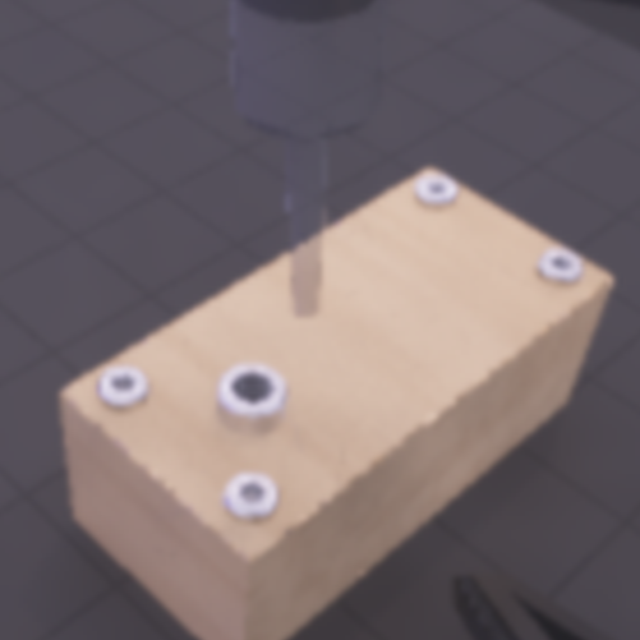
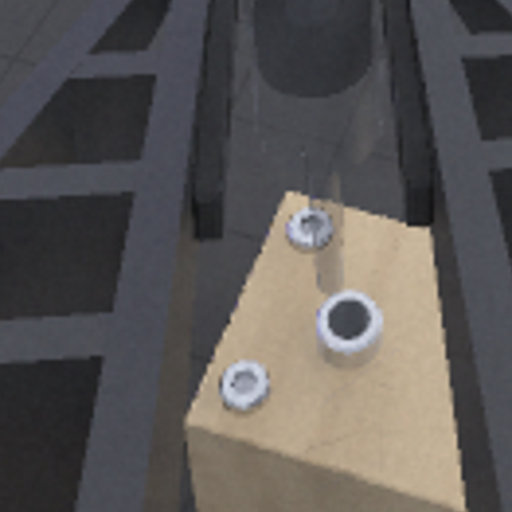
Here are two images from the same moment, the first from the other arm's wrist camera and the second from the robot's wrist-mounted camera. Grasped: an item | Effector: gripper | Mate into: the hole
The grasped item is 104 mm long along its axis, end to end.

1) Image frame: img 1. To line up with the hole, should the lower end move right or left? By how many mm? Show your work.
Lower end at (305, 308), hole at (252, 387)
Gap along the axis ≈ 17.0 mm
Pushed straight in, it lands at (293, 416)
Its miss has a component of 43.1 px right
Scale that way ≈ 8.61 px/mm
Offset = 43.1 / 8.61 = 5.0 mm
Answer: Left, 5.0 mm

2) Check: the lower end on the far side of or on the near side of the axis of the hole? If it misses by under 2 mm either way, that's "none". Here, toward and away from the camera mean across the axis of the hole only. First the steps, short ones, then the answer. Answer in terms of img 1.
Img 1: lower end at (305, 308), hole at (252, 387)
Img 2: lower end at (330, 284), hole at (348, 319)
Let g be the gap along the axis, d the offset away from img 1's camera, and s the offset to the right in img 1
s ≈ 5.0 mm
In img 1 it looks 8.6 mm out along the axis: 0.68 g + 0.73 d - 0.02 s = 8.6
In img 2 it looks -2.0 mm across the axis (right is positive): 0.93 d + 0.36 s = -2.0
Solving: g = 17.2 mm, d = -4.1 mm
Answer: Near side
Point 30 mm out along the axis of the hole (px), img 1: (267, 177)
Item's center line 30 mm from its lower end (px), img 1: (308, 43)
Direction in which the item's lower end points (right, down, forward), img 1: [0.03, 0.68, 0.74]
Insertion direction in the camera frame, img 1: [-0.05, 0.67, 0.74]
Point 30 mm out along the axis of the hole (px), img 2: (346, 163)
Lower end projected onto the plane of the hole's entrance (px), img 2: (333, 368)
